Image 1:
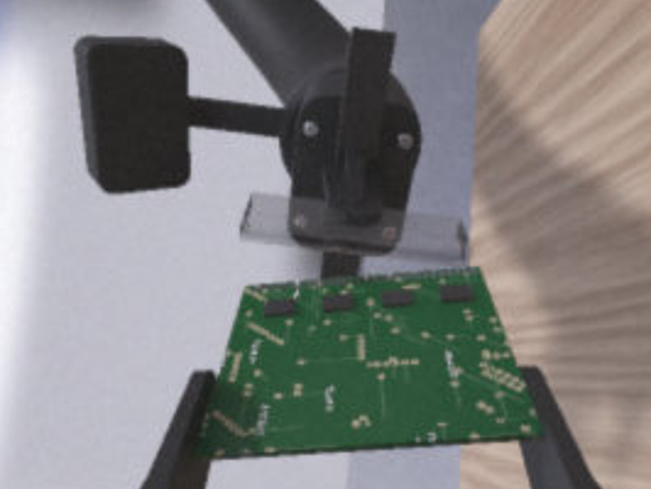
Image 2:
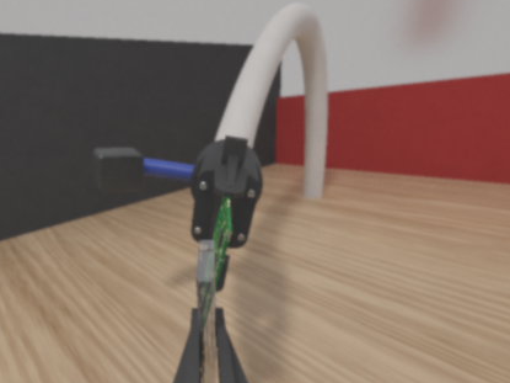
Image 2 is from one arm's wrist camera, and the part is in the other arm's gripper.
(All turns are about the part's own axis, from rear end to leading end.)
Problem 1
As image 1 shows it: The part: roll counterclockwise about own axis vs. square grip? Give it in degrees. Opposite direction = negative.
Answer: +4

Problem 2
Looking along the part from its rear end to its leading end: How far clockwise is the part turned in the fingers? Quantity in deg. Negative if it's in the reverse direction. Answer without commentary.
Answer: -4

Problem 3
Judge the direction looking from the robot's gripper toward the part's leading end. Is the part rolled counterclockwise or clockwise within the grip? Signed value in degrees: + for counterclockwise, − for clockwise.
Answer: +4

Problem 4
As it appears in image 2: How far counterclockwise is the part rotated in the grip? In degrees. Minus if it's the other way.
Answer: -4
